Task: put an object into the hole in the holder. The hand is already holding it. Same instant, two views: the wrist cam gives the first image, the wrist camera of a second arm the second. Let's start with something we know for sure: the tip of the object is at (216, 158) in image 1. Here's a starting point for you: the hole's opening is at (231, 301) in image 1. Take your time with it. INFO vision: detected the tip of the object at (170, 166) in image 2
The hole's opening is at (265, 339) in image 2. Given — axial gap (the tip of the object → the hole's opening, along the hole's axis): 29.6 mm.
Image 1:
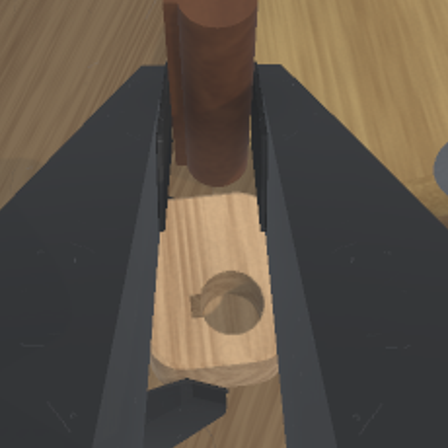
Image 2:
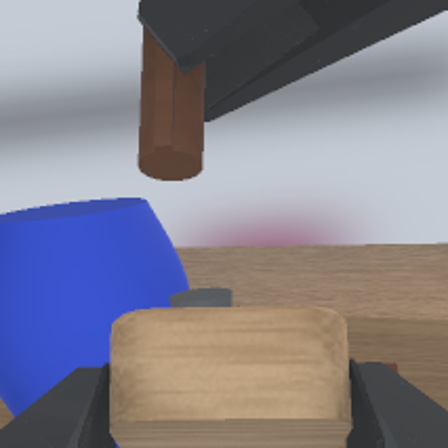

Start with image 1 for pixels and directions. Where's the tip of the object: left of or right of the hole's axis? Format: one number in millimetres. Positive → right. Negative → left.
-3.4
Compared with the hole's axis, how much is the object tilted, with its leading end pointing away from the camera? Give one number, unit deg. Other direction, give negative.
1
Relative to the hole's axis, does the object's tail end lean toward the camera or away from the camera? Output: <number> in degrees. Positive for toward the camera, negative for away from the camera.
1
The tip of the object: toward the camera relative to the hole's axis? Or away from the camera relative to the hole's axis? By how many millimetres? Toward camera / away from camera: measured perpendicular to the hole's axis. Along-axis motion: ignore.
away, 14.4 mm
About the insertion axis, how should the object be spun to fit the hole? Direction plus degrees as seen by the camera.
CCW 6°
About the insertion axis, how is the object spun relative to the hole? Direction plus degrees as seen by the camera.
CW 6°
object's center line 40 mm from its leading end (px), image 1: (217, 23)
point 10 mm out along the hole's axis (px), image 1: (232, 282)
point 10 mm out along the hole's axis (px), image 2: (264, 279)
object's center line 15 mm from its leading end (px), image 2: (172, 85)
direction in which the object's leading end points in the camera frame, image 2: [-0.02, 0.96, -0.28]
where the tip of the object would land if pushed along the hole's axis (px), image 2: (170, 339)
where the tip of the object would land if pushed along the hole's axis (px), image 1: (216, 229)
